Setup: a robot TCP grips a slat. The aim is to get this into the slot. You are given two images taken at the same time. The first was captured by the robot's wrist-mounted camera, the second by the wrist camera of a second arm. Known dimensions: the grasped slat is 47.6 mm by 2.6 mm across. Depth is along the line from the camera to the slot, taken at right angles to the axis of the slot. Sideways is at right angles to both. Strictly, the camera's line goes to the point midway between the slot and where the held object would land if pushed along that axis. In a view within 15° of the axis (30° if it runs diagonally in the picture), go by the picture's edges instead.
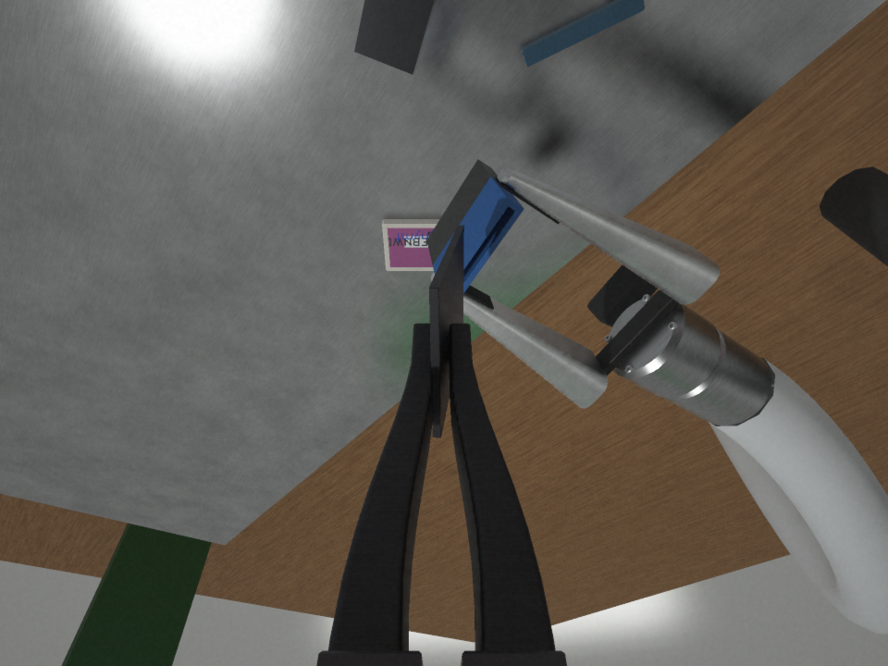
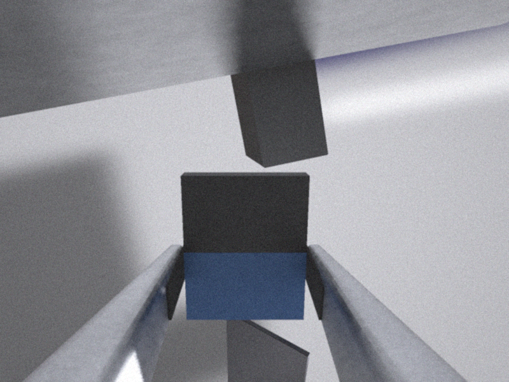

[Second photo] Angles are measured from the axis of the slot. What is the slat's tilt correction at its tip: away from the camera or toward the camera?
The tip needs 17° away from the camera.

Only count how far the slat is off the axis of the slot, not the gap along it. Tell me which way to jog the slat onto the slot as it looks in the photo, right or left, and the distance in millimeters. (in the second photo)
Left, 10 millimeters

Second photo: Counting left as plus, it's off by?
-10 mm

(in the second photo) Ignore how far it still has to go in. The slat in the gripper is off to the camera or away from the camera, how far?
Away from the camera, 7 mm.

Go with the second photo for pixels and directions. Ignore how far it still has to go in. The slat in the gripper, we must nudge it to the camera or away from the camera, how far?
To the camera, 7 mm.
